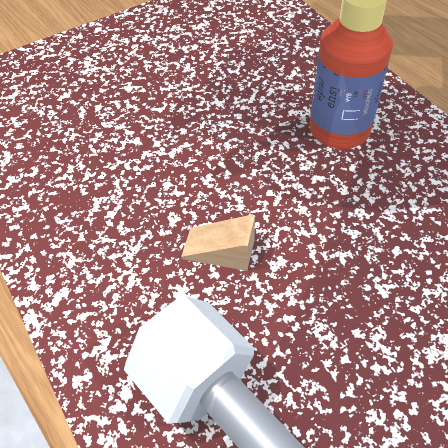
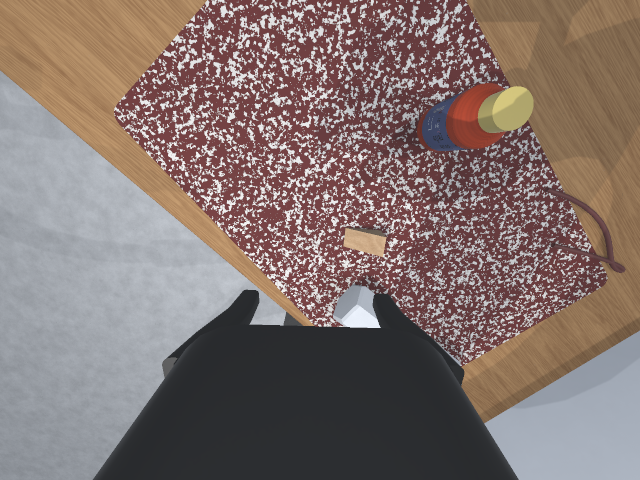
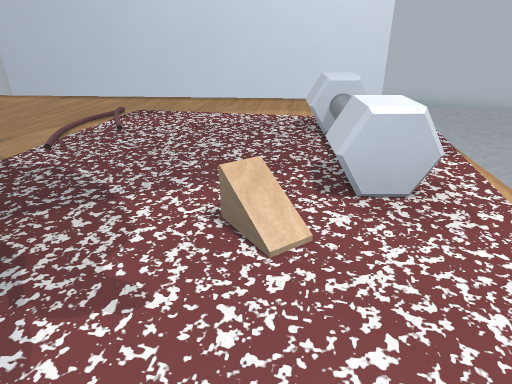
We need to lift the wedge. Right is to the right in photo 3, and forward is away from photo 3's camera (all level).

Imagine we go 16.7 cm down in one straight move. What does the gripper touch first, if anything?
Nothing
